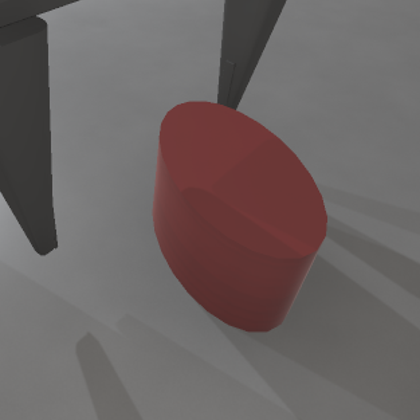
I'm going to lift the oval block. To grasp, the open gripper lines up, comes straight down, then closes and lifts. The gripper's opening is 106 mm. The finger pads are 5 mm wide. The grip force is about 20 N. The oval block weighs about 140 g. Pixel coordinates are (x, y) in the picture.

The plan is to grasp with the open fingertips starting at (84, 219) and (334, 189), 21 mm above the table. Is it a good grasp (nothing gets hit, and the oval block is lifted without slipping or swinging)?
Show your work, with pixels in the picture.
Way in: clear.
The fingers overlap it by 21 mm from their tips.
Width at the pads: 50 mm
Once gripped, the pads press on it head-on.
Weight: about 140 g
Center of mass: (224, 205), 2 mm horizontally from the middle of where it's gripped
The pads can hold that.
Answer: Yes.
